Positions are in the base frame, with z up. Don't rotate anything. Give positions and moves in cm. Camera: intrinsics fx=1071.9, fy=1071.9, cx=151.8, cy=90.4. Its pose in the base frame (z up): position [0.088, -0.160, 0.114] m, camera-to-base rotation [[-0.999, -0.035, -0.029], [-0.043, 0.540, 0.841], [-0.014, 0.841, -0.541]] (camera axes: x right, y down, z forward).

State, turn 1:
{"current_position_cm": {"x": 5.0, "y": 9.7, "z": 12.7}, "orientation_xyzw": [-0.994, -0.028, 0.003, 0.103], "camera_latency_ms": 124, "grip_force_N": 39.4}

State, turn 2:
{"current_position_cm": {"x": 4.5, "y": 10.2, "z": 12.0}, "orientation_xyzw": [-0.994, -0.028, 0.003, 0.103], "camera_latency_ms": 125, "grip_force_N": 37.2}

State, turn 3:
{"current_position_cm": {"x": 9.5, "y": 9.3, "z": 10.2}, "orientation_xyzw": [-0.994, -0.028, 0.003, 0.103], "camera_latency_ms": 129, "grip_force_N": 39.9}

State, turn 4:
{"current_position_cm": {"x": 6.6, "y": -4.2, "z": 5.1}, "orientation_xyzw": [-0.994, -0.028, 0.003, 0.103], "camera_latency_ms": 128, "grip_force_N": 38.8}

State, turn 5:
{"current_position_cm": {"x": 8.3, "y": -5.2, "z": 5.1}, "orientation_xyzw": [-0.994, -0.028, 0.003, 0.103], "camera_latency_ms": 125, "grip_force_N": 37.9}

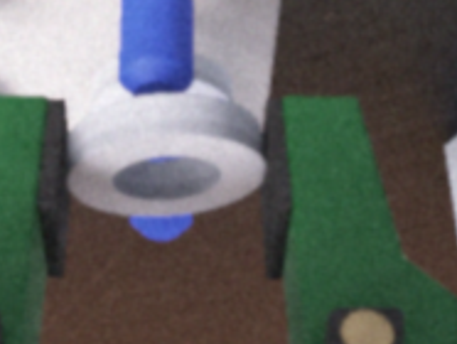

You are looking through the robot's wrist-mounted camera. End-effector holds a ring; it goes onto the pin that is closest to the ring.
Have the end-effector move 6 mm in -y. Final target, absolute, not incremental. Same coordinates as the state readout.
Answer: {"x": 8.3, "y": -5.8, "z": 5.1}
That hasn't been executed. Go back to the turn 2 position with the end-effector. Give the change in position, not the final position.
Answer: {"x": -3.8, "y": 15.4, "z": 6.9}
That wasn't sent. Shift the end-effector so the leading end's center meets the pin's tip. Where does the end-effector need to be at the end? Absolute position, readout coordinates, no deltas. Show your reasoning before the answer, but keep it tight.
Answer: Now at {"x": 8.3, "y": -5.2, "z": 5.1}
Move by {"x": 0.1, "y": -0.1, "z": -0.6}
x: 8.3 + 0.1 = 8.4
y: -5.2 - 0.1 = -5.3
z: 5.1 - 0.6 = 4.5
Final answer: {"x": 8.4, "y": -5.3, "z": 4.5}
